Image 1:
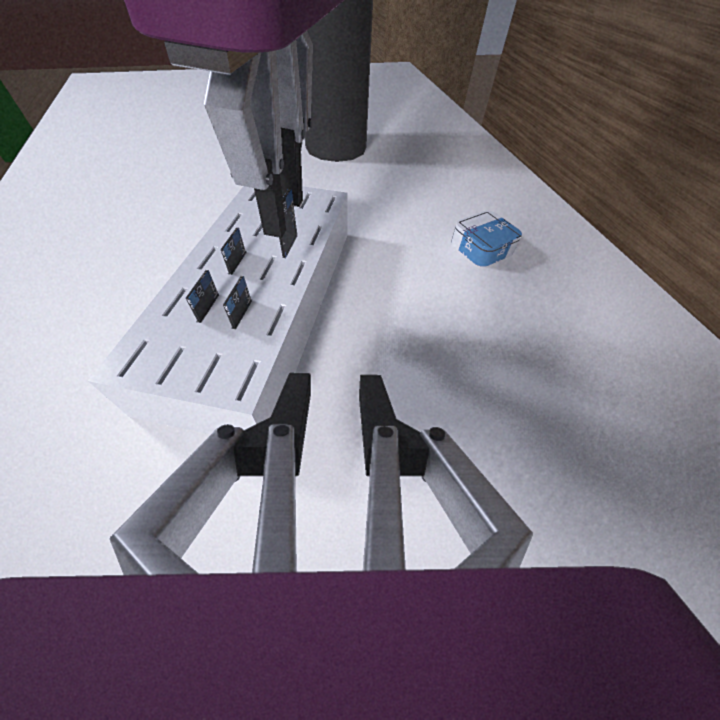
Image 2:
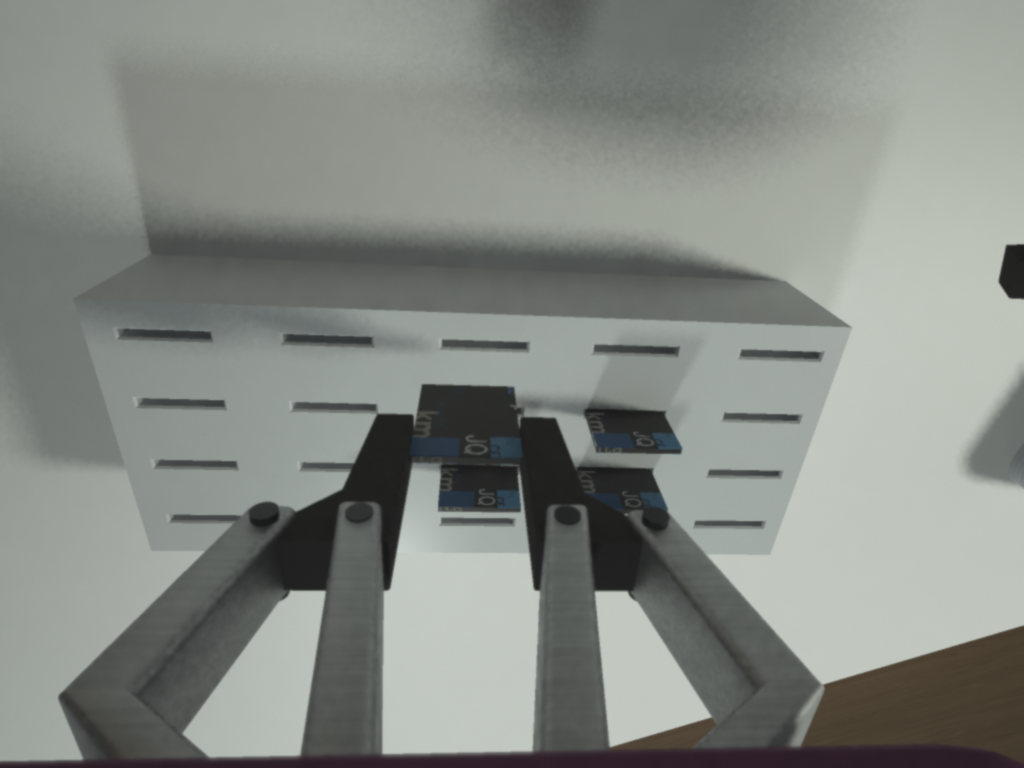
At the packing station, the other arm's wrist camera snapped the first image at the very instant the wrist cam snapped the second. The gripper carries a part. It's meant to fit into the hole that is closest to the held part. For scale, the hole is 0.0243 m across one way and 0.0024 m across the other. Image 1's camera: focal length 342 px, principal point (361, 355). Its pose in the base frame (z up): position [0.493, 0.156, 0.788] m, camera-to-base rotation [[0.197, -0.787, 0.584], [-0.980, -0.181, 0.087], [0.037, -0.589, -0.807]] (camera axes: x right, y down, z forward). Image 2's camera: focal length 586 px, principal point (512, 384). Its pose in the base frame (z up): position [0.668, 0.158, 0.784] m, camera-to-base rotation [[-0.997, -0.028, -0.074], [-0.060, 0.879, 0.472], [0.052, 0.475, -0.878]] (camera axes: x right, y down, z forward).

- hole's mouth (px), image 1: (298, 272)
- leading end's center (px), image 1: (290, 246)
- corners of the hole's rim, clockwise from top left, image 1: (302, 260), (305, 261), (294, 284), (291, 284)
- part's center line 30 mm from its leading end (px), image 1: (283, 202)
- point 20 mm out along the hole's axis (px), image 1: (295, 247)
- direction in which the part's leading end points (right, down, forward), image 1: [-0.04, 0.59, 0.81]
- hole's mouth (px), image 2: (484, 345)
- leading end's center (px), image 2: (468, 388)
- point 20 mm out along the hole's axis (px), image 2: (485, 378)
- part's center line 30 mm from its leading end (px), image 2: (466, 455)
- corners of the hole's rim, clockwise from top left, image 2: (441, 340), (527, 342), (526, 350), (441, 347)
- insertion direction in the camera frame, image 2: [-0.05, -0.48, 0.88]
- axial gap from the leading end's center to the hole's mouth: 17 mm
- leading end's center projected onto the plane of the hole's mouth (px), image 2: (469, 360)
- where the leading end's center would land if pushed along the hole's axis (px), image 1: (293, 267)

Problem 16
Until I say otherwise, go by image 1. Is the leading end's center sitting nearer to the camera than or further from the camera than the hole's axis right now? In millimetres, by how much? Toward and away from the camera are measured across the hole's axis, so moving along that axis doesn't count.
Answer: further, 6 mm

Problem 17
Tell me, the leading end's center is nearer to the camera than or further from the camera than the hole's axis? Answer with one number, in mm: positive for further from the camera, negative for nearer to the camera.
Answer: 6
